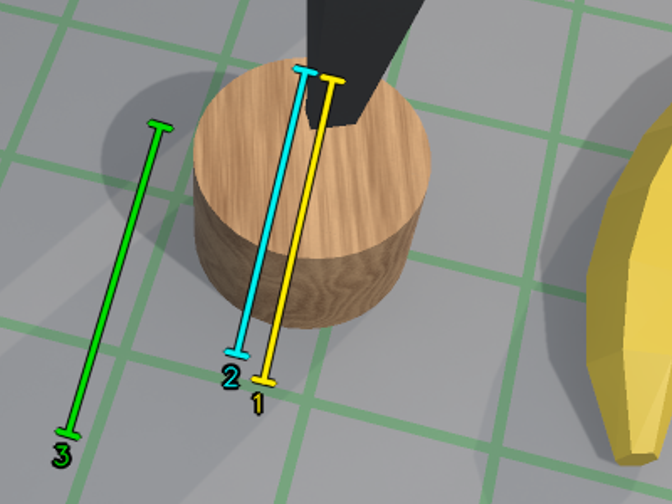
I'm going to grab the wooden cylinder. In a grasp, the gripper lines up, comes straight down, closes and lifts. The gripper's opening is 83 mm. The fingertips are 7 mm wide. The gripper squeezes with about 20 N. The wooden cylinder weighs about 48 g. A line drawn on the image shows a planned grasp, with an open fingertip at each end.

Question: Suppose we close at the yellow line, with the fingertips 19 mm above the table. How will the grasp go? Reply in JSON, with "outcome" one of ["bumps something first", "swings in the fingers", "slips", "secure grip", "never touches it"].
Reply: {"outcome": "secure grip"}
